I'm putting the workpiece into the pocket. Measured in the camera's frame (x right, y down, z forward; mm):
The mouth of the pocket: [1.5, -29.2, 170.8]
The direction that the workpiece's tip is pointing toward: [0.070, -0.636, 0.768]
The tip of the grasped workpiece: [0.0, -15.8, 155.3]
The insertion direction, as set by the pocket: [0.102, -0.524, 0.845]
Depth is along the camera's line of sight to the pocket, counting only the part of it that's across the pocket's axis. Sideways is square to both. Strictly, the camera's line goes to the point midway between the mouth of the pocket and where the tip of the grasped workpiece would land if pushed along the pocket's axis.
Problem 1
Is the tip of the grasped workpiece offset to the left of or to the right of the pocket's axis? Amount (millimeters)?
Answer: right, 1 mm
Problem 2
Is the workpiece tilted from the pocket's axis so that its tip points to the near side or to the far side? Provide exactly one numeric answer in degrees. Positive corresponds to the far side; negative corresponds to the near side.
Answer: -7
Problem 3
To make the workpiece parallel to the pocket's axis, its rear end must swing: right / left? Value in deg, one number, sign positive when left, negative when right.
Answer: +3
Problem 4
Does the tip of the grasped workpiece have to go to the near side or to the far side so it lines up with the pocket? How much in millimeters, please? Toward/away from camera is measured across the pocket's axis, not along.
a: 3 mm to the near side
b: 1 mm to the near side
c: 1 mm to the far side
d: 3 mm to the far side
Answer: a
